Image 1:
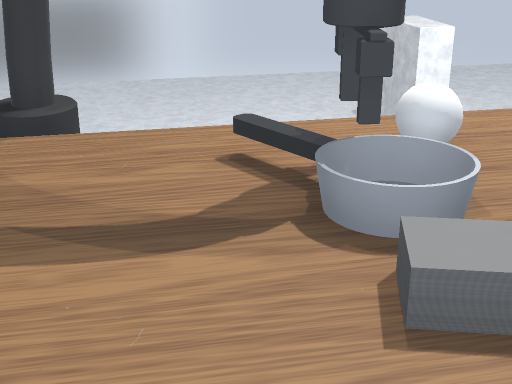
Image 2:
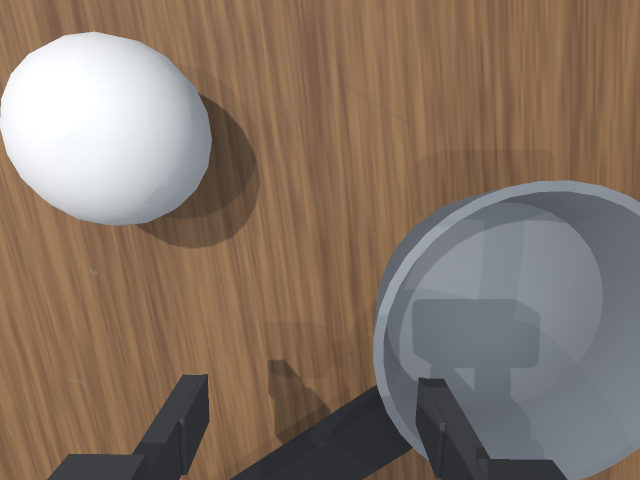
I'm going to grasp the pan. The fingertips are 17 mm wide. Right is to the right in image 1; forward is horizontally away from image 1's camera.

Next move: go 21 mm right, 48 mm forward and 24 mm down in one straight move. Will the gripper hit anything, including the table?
No
